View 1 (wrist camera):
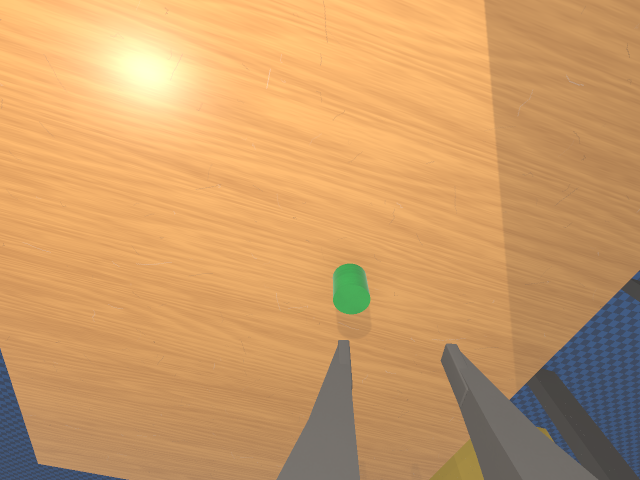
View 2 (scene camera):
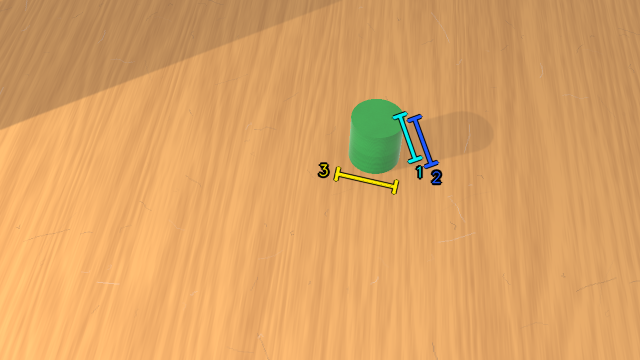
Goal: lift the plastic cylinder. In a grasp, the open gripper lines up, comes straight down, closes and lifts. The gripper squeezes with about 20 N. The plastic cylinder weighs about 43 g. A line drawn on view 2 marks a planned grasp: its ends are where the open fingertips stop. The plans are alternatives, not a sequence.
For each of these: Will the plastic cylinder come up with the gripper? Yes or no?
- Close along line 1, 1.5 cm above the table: No
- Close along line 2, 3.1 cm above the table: No
